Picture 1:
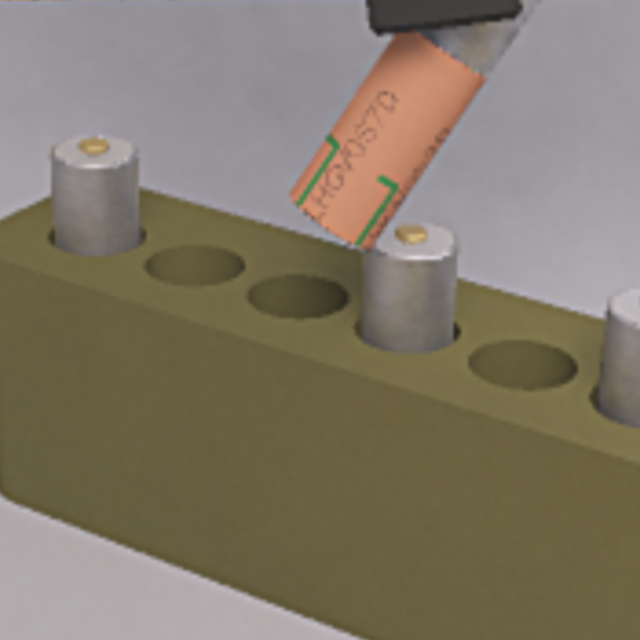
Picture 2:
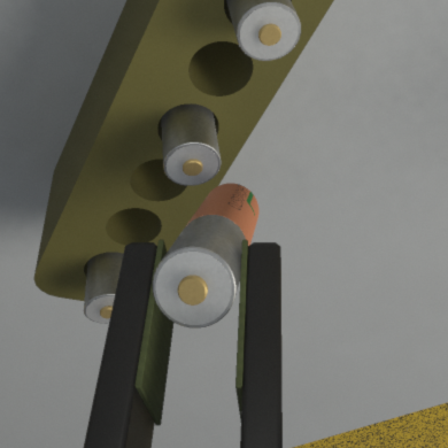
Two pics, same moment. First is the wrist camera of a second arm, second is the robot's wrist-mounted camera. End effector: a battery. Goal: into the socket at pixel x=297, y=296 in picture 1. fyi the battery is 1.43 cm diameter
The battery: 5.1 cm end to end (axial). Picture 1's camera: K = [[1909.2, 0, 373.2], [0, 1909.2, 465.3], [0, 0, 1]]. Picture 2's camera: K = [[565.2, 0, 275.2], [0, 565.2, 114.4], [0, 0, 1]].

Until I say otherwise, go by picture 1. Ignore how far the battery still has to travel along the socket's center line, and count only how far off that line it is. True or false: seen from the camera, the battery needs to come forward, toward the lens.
False
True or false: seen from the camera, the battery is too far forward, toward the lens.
True
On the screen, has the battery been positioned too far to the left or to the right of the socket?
It has been positioned too far to the right.
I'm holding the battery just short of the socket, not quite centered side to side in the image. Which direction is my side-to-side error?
Rightward.
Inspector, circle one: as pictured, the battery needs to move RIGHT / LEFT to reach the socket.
Left
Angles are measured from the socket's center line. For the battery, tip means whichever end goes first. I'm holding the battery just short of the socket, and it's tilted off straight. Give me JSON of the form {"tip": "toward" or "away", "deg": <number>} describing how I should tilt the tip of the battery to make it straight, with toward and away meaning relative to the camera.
{"tip": "away", "deg": 12}
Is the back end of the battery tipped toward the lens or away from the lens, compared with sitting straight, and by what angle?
Away from the lens, 12°
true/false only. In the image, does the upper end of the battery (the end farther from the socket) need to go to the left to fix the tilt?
true
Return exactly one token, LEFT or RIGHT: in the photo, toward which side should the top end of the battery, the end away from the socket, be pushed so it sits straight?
LEFT
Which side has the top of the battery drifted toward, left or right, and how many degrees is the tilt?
Right, 32°
